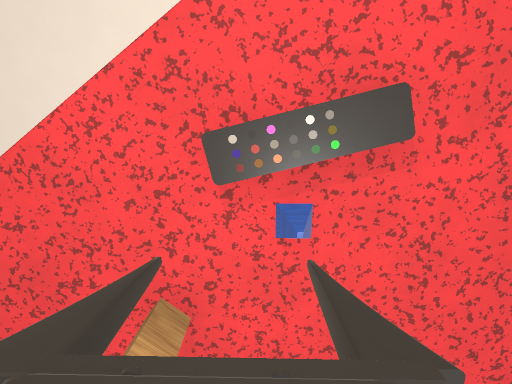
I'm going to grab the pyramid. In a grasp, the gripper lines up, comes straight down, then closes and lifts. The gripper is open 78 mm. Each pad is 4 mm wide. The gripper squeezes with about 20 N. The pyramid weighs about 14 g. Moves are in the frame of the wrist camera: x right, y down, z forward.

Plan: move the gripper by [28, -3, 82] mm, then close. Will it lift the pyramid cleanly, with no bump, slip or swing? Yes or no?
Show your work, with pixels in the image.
Open fingertips: [230, 231] and [321, 232]
Their height above the table: 22 mm
Way in: clear.
The fingers overlap it by 13 mm from their tips.
Width at the pads: 15 mm
Once gripped, the pads press on it about 25° from head-on.
Weight: about 14 g
Center of mass: [295, 224], 3 mm horizontally from the middle of where it's gripped
The pads can hold that.
Answer: Yes
